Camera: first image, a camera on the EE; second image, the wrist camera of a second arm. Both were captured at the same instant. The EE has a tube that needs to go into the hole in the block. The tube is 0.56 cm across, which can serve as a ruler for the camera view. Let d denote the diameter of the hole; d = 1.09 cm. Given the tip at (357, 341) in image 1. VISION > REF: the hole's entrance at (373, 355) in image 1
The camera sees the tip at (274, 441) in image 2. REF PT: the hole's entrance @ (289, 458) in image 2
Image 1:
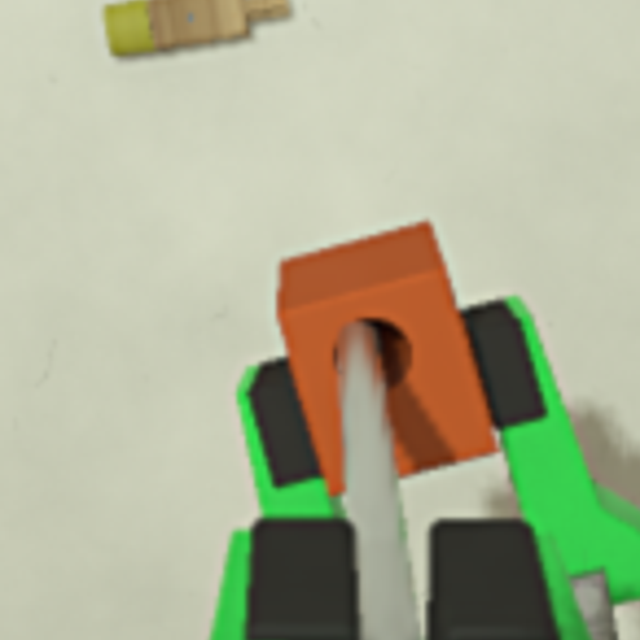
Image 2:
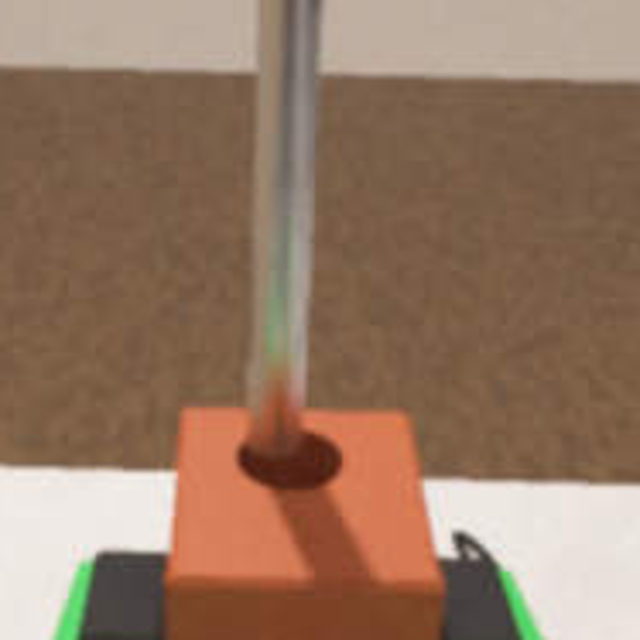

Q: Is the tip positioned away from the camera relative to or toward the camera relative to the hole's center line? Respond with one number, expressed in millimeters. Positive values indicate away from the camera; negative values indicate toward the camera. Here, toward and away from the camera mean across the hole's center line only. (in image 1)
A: -2
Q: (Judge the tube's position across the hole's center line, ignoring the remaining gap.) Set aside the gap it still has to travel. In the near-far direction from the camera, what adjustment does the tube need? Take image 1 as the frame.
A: Move it farther from the camera.
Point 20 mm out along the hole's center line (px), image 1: (379, 402)
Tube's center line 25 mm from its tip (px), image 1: (363, 399)
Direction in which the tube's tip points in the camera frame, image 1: [0.04, -0.13, 0.99]
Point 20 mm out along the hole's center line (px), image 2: (297, 281)
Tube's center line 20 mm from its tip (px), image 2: (281, 267)
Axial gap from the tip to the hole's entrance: 0 mm
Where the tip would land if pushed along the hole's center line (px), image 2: (274, 442)
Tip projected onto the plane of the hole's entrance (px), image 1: (357, 340)
